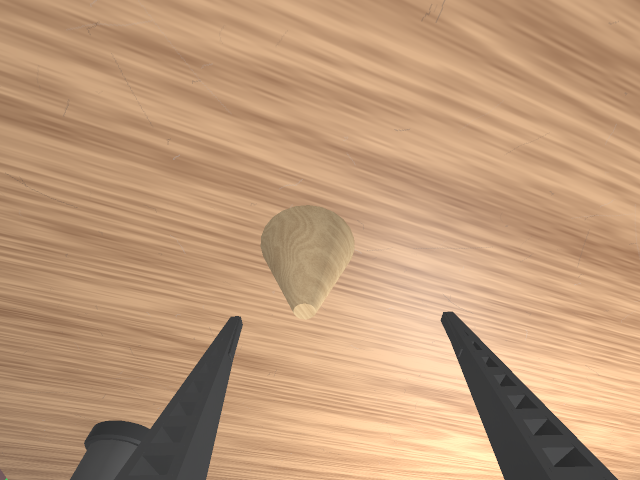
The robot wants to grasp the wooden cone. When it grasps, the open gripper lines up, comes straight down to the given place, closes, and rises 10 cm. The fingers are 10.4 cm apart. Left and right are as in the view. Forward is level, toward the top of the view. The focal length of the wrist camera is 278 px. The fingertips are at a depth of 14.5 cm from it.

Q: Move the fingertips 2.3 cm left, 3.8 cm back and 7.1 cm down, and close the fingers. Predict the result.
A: It slips out as the fingers close.

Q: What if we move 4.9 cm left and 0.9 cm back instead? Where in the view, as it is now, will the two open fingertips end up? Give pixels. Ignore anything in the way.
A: [153, 332] and [347, 327]

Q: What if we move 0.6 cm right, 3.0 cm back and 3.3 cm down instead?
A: [268, 311] and [420, 308]

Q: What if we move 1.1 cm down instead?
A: [246, 304] and [434, 300]

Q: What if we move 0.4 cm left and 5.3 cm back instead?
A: [248, 378] and [415, 374]
